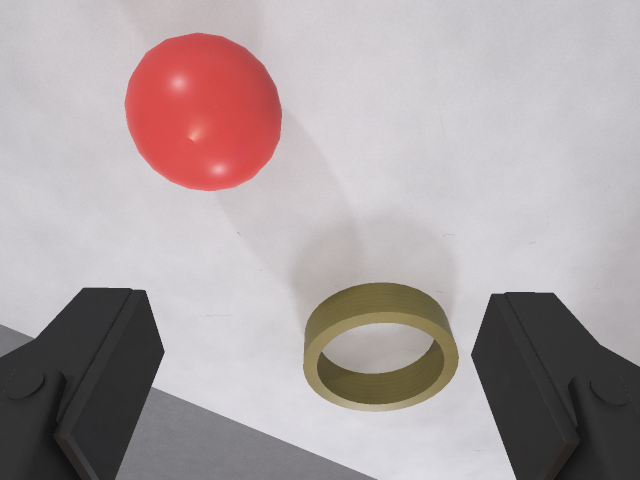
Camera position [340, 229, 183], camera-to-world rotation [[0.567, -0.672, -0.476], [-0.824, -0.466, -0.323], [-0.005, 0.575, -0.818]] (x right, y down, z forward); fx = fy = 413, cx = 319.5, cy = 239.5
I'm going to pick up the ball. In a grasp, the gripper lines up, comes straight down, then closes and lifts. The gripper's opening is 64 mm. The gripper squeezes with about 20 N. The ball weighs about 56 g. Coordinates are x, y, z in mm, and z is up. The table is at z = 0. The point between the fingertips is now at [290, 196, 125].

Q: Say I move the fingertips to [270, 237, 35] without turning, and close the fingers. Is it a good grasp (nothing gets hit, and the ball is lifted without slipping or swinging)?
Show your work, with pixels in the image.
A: Open fingertips: [109, 125] and [283, 127]
Their height above the table: 35 mm
Way in: clear.
The fingers overlap it by 21 mm from their tips.
Width at the pads: 54 mm
Once gripped, the pads press on it about 10° from head-on.
Weight: about 56 g
Center of mass: [207, 116], 2 mm horizontally from the middle of where it's gripped
The pads can hold that.
Answer: Yes

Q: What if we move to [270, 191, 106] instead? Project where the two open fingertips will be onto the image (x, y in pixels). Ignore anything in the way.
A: [169, 320] and [412, 322]

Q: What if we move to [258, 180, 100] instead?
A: [192, 341] and [407, 343]
